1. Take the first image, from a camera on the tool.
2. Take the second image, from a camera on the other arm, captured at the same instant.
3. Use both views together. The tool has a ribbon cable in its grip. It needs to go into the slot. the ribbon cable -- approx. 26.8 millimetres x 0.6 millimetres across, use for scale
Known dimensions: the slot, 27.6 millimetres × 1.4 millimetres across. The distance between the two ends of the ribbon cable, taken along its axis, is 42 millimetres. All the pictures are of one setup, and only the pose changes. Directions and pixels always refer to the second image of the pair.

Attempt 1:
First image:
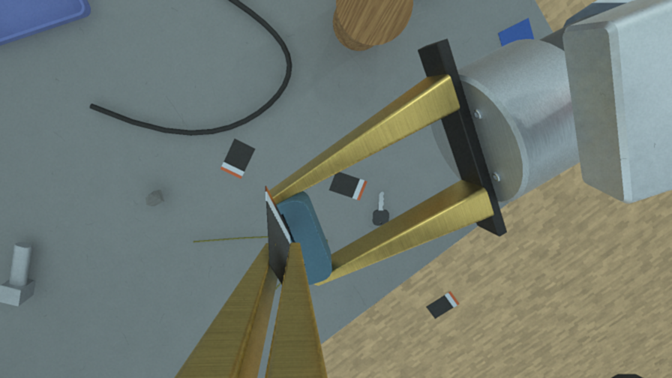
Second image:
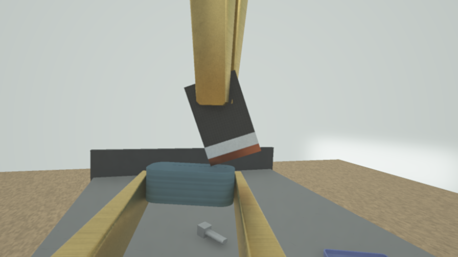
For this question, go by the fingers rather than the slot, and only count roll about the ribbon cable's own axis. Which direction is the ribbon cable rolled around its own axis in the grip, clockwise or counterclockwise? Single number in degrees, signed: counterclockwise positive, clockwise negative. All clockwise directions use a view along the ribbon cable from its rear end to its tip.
16.9
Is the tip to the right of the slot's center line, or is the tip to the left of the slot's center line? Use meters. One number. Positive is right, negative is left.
0.0182
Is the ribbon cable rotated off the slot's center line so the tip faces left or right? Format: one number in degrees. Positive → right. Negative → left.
20.6
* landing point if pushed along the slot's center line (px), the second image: [235, 167]
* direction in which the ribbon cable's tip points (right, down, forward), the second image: [0.31, 0.95, 0.08]
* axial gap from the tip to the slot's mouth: 0.0048 m

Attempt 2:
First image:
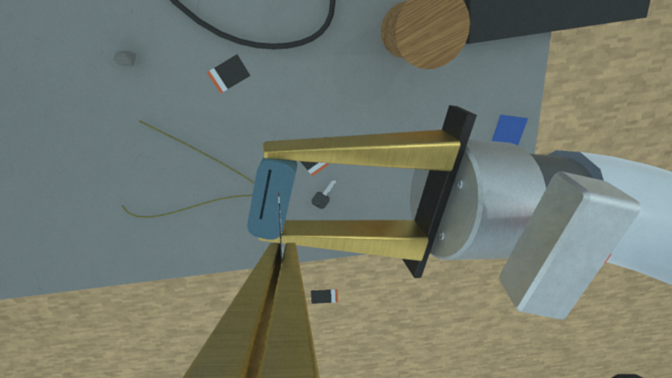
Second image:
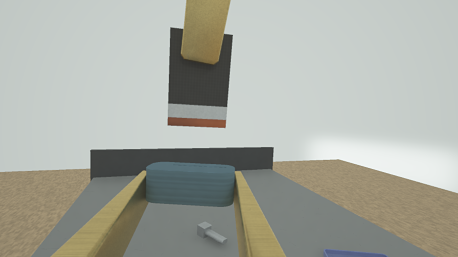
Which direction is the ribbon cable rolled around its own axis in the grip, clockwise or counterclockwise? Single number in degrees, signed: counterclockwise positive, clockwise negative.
0.1
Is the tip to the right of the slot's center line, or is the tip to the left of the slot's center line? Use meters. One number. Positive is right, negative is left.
-0.0018
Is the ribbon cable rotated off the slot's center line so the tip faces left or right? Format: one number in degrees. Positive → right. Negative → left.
-1.3
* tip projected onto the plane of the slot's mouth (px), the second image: [195, 170]
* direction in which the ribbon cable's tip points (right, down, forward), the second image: [-0.08, 0.98, 0.20]
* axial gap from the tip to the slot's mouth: 0.0206 m

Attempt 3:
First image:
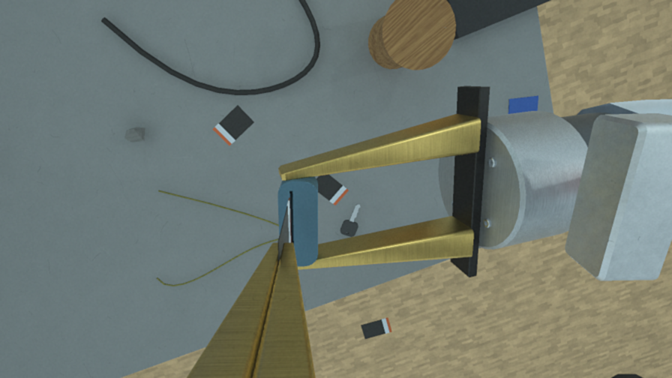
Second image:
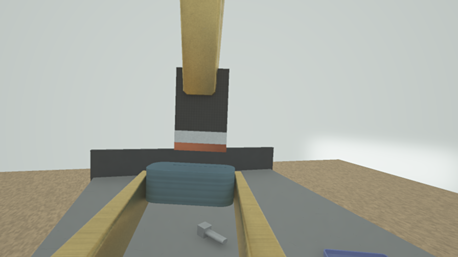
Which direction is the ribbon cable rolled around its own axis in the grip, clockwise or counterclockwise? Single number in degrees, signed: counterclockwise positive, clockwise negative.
0.0
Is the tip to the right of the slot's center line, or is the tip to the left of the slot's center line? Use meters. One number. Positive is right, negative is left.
0.0000
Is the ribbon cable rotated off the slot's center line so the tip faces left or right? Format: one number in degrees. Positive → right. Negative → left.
0.0
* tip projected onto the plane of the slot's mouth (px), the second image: [199, 165]
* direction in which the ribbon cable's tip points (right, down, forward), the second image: [-0.04, 1.00, 0.06]
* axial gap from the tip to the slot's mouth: 0.0078 m
